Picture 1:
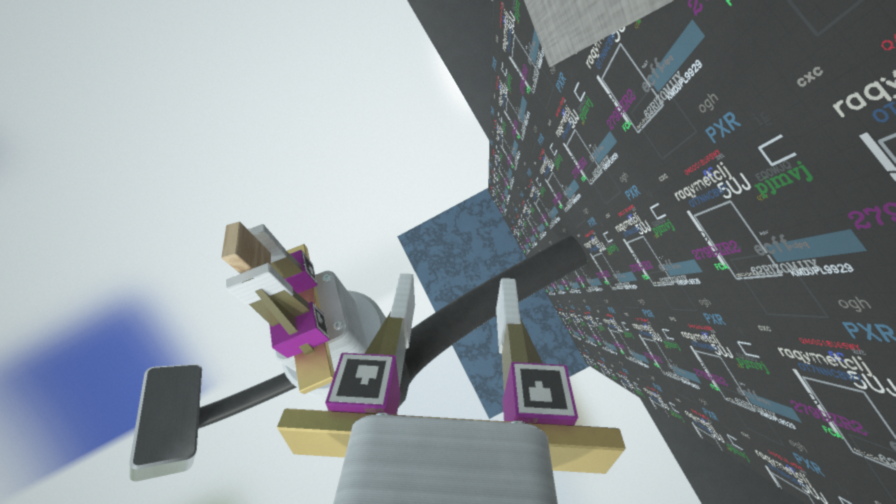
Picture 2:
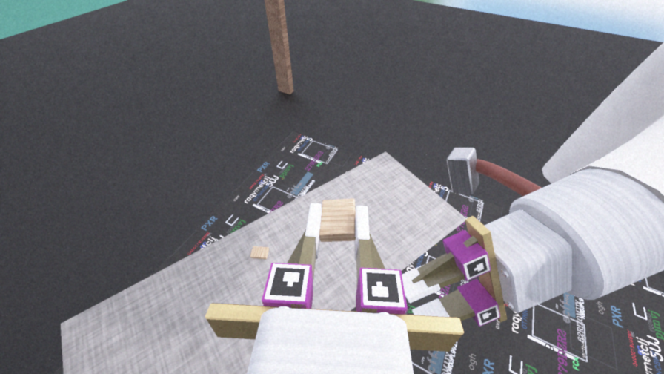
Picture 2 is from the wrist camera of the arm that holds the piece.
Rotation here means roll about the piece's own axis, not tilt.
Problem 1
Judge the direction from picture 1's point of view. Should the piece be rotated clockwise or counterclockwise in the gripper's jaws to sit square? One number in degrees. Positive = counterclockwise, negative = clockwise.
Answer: 8
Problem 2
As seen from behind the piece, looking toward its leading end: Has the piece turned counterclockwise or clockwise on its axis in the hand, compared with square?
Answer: Counterclockwise
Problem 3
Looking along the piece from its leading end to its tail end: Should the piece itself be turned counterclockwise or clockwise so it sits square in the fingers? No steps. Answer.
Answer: Counterclockwise
